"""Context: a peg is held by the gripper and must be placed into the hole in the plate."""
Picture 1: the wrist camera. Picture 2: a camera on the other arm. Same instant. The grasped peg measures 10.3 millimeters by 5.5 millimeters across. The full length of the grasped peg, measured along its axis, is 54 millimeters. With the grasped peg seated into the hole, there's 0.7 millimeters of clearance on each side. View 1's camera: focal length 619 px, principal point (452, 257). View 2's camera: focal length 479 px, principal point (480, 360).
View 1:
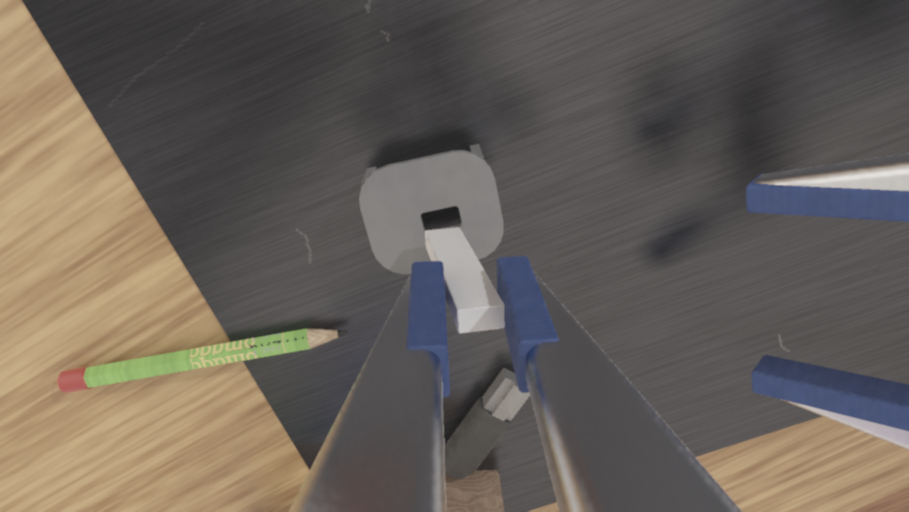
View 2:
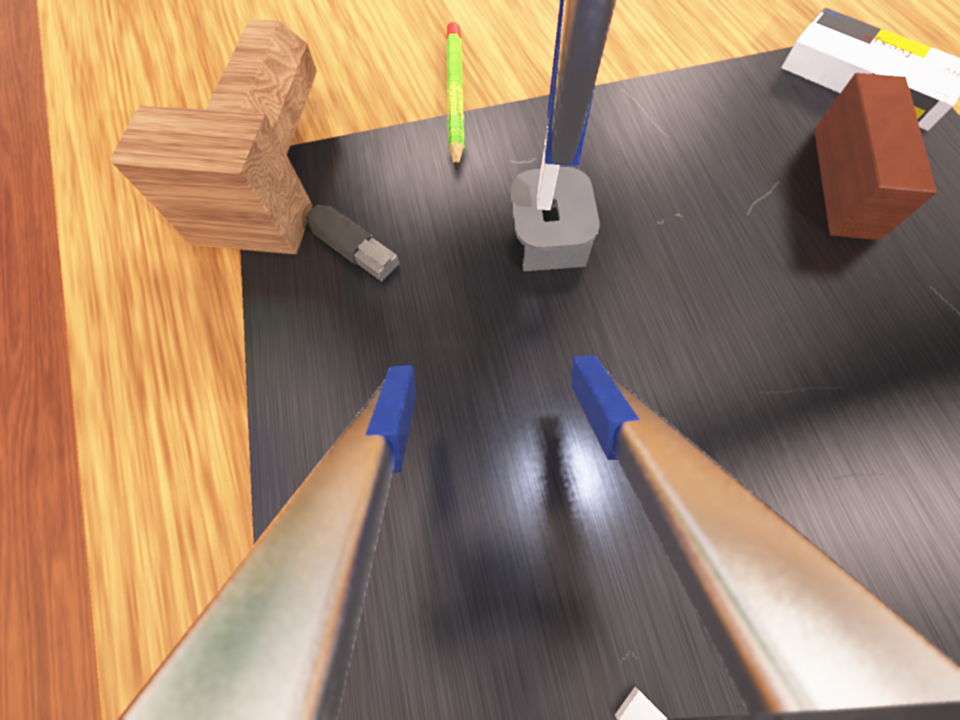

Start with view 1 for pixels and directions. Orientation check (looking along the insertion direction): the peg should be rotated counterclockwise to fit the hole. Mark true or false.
True
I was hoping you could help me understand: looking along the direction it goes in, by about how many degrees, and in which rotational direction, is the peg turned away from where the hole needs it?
9.6° clockwise
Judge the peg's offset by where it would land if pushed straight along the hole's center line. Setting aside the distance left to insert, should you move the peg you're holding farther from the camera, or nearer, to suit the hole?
Nearer
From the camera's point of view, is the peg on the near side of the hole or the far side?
The far side.
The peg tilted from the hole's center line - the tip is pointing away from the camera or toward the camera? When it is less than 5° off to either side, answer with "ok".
ok
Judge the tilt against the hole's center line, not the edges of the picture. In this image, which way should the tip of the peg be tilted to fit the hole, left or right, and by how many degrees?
Right, 7.7 degrees
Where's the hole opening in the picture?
(441, 220)
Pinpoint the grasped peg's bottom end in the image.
(442, 237)
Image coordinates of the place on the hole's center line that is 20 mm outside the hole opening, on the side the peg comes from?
(442, 244)
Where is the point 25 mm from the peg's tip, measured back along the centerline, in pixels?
(457, 269)
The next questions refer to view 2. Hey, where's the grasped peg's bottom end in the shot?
(544, 198)
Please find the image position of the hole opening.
(550, 210)
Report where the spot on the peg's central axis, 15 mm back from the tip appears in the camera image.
(548, 175)
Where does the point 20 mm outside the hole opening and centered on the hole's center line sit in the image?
(555, 174)
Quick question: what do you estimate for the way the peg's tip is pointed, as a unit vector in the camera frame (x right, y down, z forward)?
[0.02, 0.26, 0.97]
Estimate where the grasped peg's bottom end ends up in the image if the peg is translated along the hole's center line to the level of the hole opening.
(542, 210)
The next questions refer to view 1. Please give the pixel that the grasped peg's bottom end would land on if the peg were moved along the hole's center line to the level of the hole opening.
(442, 229)
